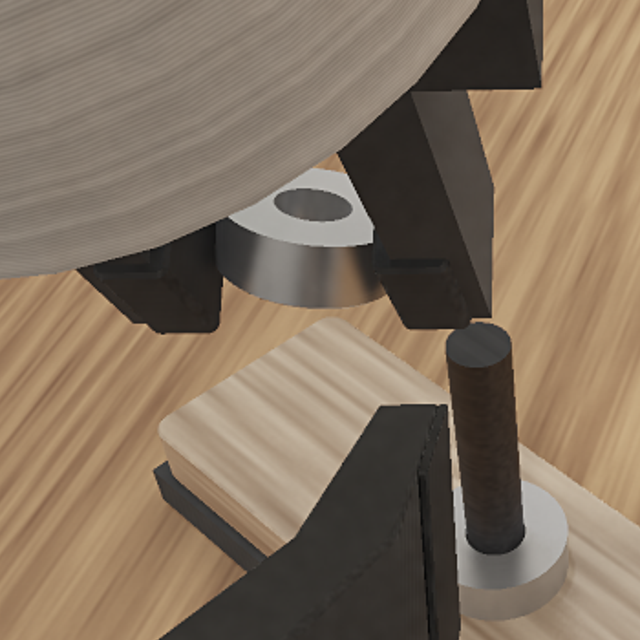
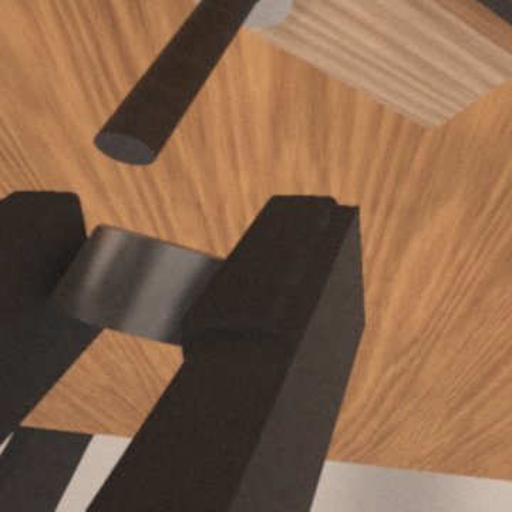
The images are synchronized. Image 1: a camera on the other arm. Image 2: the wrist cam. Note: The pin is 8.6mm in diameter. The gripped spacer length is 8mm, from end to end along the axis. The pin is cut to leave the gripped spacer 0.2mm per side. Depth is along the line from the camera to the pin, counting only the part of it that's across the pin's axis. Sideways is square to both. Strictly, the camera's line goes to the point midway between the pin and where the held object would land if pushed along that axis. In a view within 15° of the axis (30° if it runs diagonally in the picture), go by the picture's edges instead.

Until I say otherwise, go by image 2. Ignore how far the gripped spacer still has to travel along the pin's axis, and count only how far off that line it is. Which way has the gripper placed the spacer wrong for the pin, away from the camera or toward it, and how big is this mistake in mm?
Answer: Toward the camera, 13 mm.

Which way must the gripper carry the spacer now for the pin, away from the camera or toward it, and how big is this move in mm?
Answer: Away from the camera, 13 mm.

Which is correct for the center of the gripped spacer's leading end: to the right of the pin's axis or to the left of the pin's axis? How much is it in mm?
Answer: 14 mm right

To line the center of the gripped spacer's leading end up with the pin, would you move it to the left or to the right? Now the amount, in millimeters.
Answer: 14 mm left

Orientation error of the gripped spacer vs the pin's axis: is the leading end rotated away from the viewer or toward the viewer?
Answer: Toward

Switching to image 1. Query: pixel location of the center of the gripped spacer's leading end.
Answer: (309, 266)

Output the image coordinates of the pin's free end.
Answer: (478, 344)

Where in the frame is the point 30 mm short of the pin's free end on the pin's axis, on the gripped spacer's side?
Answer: (460, 150)

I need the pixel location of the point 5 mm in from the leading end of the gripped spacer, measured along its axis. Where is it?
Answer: (311, 228)

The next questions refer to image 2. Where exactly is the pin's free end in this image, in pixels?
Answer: (125, 149)

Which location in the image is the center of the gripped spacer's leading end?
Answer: (195, 251)

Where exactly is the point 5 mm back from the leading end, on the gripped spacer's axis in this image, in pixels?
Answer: (171, 297)

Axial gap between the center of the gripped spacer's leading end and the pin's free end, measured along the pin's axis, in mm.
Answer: 15 mm

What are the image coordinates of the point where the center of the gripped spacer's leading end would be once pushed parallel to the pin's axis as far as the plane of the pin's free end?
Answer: (246, 147)

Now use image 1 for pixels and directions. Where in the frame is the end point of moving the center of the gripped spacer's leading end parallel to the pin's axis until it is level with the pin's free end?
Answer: (327, 354)

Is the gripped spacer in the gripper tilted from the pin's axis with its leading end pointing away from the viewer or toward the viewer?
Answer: Toward

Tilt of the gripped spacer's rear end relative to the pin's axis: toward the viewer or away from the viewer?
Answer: Away
